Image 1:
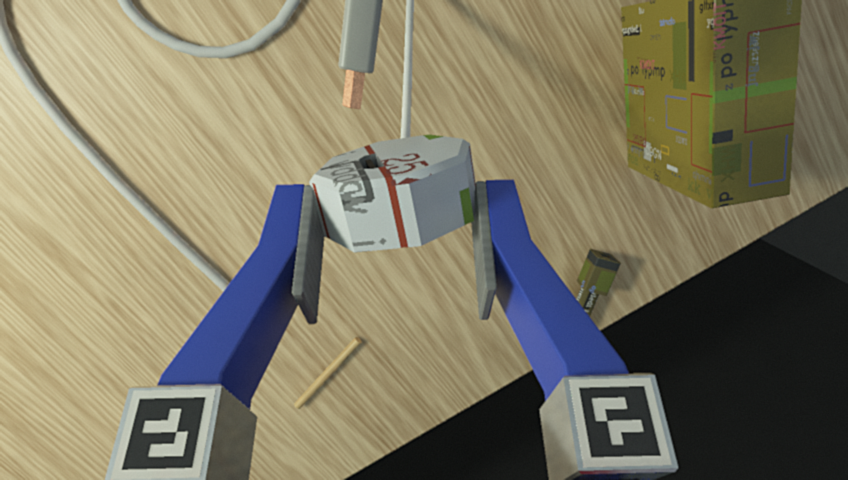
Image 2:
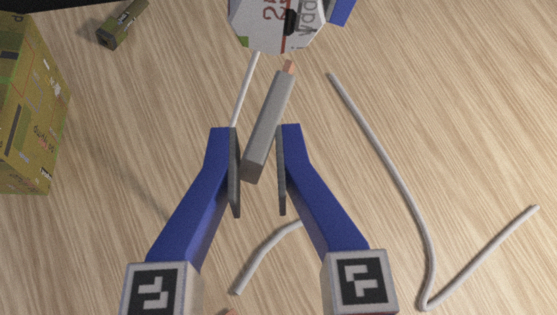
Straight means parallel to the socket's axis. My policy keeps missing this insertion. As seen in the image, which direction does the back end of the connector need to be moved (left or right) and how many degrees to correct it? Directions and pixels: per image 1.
Left, 20 degrees
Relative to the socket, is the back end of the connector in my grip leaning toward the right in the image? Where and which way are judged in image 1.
Yes
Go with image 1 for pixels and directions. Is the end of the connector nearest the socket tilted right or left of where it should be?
left
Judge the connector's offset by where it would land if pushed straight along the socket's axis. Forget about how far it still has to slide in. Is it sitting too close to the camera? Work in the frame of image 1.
No
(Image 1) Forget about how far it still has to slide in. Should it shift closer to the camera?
Yes
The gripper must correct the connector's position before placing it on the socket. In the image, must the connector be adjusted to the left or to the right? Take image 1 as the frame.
To the right
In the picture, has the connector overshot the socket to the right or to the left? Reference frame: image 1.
It has overshot to the left.
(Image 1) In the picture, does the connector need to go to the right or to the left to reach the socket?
It needs to go to the right.
